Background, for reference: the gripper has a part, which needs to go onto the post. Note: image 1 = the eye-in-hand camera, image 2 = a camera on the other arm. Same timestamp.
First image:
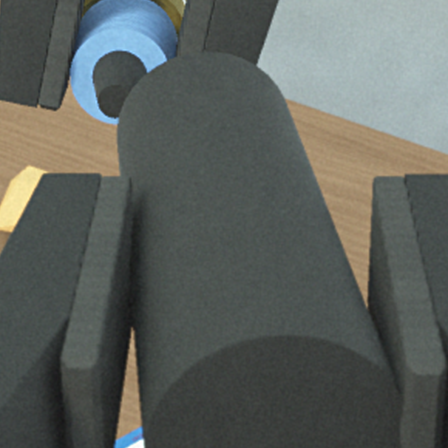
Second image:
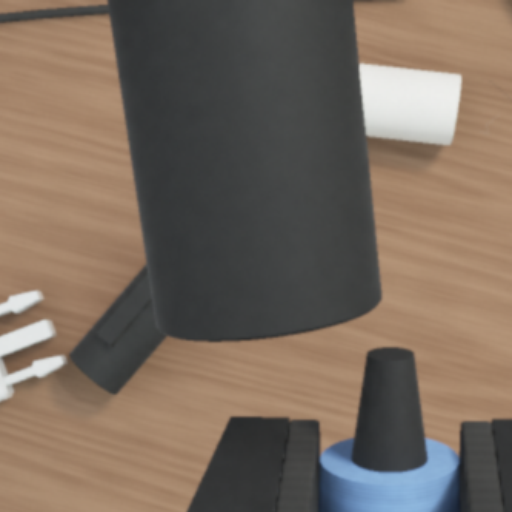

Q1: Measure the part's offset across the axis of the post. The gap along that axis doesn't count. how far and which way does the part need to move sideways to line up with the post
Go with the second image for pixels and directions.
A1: 8.9 mm right

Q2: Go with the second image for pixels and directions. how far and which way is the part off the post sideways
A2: 8.9 mm left

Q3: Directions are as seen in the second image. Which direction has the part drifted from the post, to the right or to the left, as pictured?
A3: It has drifted to the left.

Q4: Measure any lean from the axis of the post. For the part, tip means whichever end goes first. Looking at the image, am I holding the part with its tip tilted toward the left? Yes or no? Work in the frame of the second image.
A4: No

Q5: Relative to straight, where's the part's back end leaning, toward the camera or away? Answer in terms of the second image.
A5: It's leaning away from the camera.

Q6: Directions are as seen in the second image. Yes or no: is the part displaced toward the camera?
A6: No

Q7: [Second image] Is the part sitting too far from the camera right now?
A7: Yes

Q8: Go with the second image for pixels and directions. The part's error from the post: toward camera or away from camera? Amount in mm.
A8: Away from camera, 0.7 mm.
